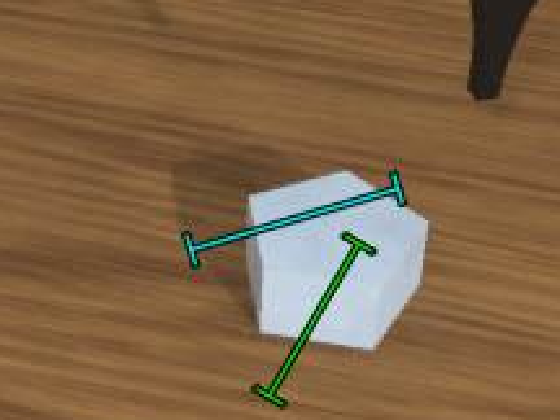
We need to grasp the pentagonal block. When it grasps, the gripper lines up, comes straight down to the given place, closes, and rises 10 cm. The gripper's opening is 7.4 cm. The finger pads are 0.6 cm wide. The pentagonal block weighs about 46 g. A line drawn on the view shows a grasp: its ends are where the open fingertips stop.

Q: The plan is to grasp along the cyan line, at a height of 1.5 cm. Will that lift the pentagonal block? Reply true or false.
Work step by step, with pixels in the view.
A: Open fingertips: [191, 249] and [398, 188]
Way in: clear.
The fingers overlap it by 1.1 cm from their tips.
Width at the pads: 3.8 cm
Once gripped, the pads press on it about 20° from head-on.
Weight: about 46 g
Center of mass: [330, 259], 2.0 cm horizontally from the middle of where it's gripped
The pads can hold that.
Answer: true
